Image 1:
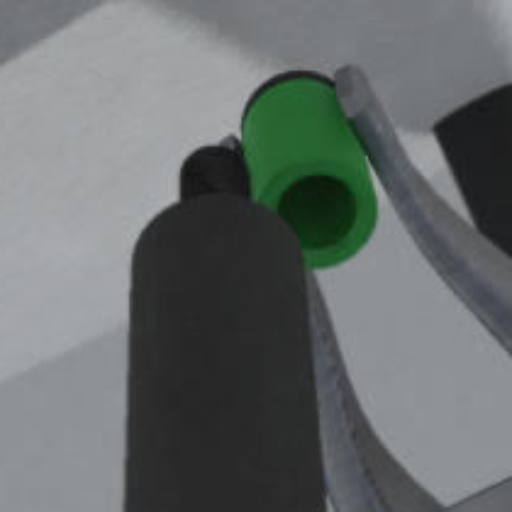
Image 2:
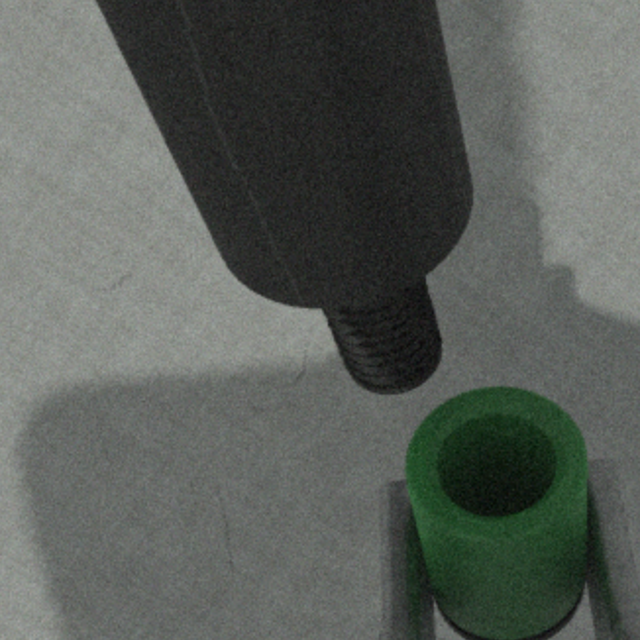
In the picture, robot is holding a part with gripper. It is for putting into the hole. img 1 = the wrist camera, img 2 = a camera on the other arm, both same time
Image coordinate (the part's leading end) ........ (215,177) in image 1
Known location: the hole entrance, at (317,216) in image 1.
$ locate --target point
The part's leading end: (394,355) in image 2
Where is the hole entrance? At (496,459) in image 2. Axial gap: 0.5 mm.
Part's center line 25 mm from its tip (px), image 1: (218,287)
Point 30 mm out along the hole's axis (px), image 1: (345,341)
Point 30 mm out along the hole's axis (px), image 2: (473,245)
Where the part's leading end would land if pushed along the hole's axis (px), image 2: (395,358)
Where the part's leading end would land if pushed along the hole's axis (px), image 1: (214,175)

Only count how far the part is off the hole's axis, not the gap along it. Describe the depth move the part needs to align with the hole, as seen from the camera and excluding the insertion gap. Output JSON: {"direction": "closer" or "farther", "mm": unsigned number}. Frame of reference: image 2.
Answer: {"direction": "closer", "mm": 13.5}

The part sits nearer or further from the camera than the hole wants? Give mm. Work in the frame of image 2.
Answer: Further, 13.5 mm.

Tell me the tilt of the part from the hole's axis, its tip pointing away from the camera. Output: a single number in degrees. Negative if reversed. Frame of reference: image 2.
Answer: 0

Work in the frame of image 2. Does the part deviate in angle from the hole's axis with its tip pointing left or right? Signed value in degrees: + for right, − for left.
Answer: 4

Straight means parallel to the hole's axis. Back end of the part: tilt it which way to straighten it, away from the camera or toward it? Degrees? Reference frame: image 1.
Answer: Toward the camera, 2°

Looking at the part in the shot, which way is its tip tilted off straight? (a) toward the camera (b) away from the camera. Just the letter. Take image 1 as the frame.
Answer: a
